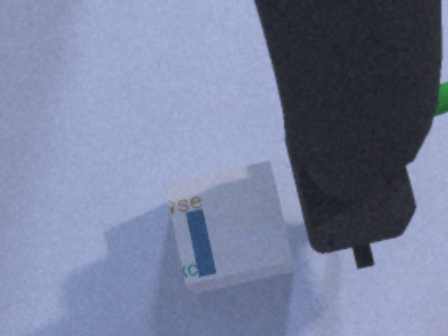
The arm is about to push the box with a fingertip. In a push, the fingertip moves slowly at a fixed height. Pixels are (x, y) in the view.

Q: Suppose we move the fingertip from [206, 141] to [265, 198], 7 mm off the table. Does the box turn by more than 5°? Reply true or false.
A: true
